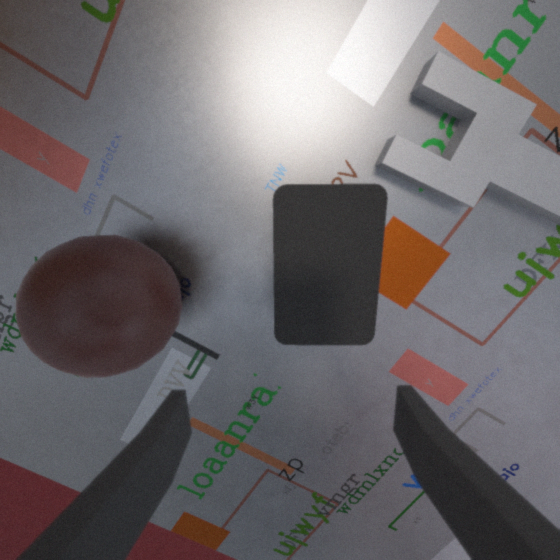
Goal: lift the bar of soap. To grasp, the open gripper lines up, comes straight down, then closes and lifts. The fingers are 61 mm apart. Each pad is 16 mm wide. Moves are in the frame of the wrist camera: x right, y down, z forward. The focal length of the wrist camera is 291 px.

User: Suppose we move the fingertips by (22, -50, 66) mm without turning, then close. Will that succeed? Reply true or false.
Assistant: true
